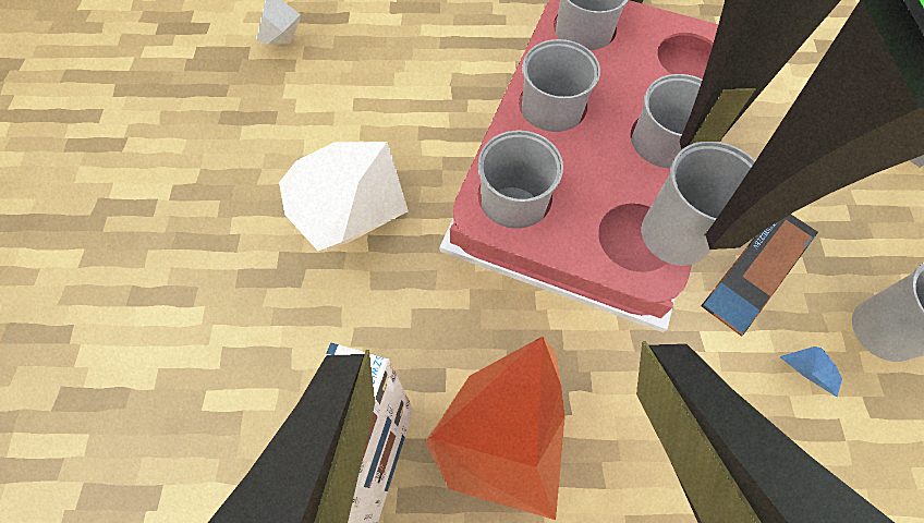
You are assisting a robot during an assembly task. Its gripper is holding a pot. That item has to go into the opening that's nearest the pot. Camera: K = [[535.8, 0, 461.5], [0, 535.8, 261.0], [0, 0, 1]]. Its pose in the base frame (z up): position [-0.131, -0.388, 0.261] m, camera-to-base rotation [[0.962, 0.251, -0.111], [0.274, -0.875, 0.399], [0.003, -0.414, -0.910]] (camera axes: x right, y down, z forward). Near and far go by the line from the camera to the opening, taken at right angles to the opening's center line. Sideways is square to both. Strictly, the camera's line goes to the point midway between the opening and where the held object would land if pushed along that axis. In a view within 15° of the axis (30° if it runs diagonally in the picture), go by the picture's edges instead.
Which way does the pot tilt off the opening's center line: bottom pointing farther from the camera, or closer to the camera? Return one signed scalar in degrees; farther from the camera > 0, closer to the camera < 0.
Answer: -3
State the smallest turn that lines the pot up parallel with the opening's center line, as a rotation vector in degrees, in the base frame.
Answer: [2, -2, 0]
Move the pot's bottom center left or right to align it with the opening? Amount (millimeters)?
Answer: Left, 14.0 mm
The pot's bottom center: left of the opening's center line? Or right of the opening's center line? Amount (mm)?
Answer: Right, 14.0 mm
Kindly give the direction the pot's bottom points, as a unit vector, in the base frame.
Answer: [-0.03, -0.04, -1.00]
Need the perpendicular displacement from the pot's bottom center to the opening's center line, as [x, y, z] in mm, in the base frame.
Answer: [-15.9, -1.7, 0.0]
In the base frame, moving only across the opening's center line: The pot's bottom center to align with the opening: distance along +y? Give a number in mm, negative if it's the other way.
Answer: -1.7
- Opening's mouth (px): (637, 236)
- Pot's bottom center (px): (675, 234)
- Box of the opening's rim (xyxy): [598, 203, 676, 272]
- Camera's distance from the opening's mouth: 27.8 cm
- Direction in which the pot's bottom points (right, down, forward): [-0.04, 0.44, 0.90]
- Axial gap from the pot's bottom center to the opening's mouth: 7.7 mm
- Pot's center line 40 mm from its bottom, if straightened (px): (711, 189)
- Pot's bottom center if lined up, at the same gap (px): (642, 229)
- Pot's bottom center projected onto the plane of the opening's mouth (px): (670, 241)
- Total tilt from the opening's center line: 3°
